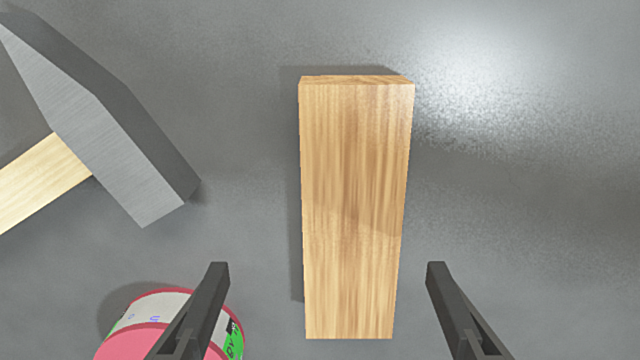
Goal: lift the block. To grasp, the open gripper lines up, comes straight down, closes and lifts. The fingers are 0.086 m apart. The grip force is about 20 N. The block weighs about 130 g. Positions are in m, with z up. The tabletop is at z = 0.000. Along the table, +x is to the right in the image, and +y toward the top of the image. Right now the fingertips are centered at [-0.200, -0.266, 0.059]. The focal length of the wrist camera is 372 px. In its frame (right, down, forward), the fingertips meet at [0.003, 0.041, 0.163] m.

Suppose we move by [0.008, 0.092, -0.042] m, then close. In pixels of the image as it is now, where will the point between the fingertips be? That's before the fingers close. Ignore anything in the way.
[345, 43]

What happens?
The fingers miss it, and close on air.
